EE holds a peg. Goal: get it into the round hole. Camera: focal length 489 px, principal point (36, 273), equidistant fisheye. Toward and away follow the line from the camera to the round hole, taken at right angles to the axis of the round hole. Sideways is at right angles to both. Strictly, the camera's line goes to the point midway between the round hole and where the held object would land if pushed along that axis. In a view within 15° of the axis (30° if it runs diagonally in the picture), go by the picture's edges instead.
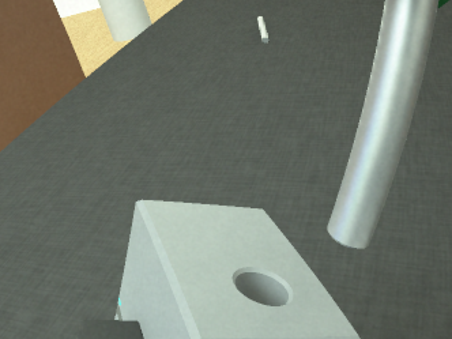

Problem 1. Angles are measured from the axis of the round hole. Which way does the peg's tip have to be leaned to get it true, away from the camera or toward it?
Toward
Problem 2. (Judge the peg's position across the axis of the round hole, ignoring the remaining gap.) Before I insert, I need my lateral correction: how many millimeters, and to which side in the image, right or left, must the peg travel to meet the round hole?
7.3 mm, left
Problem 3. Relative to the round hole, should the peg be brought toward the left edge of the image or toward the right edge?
It should be brought toward the left edge.
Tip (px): (347, 237)
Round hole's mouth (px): (263, 285)
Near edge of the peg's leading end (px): (345, 247)
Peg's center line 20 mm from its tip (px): (399, 64)
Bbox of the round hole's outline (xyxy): [235, 269, 290, 303]
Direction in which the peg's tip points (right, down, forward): [-0.02, 0.81, 0.59]
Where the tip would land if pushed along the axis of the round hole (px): (323, 294)
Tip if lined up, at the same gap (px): (283, 226)
